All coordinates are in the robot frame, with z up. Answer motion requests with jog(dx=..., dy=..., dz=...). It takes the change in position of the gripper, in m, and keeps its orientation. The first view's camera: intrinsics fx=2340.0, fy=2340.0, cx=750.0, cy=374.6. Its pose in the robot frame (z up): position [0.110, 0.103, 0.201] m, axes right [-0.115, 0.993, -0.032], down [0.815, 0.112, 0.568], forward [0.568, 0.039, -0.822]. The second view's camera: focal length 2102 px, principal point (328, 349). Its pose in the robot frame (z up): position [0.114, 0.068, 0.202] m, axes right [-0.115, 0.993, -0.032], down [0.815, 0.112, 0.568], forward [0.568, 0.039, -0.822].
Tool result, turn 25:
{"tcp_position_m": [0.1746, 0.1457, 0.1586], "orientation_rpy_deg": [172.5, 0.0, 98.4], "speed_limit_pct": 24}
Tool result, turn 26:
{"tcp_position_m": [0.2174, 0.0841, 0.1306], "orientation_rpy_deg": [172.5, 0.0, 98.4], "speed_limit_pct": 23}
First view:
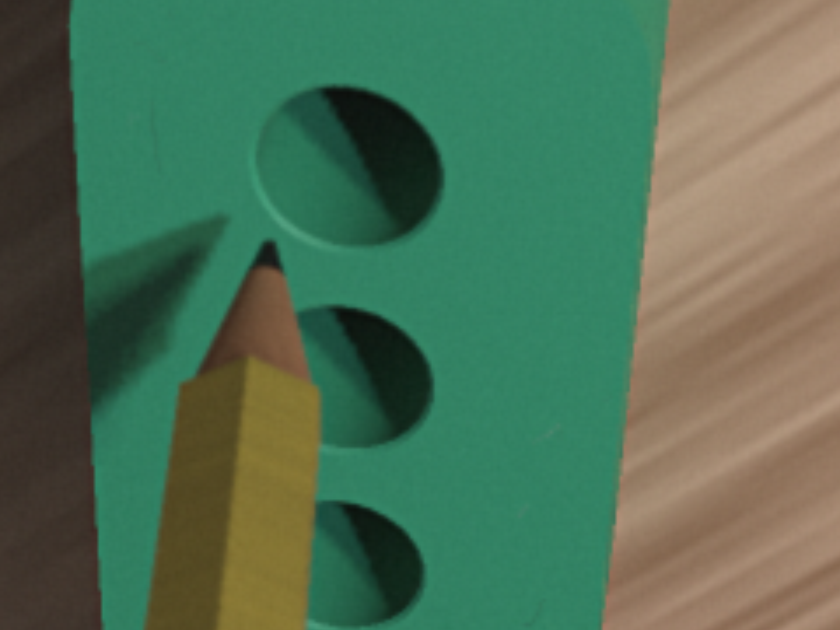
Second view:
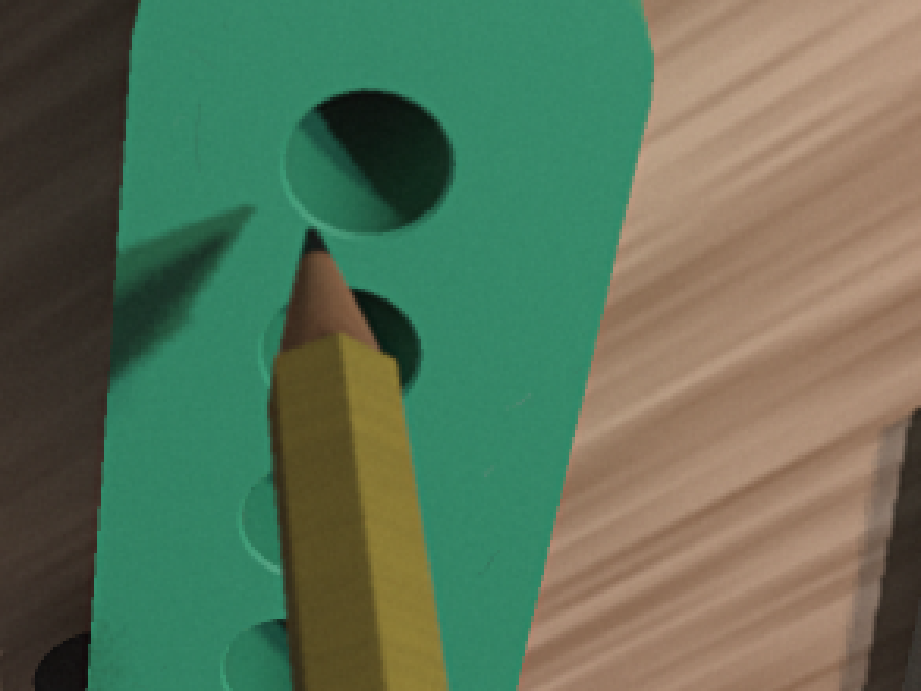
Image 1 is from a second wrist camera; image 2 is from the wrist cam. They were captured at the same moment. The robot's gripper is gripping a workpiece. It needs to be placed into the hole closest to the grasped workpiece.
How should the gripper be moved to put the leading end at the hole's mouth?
jog(dx=-0.0019, dy=0.0043, dz=-0.0089)

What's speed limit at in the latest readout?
23%

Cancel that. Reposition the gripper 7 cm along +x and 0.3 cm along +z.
jog(dx=0.0700, dy=0.0000, dz=0.0030)
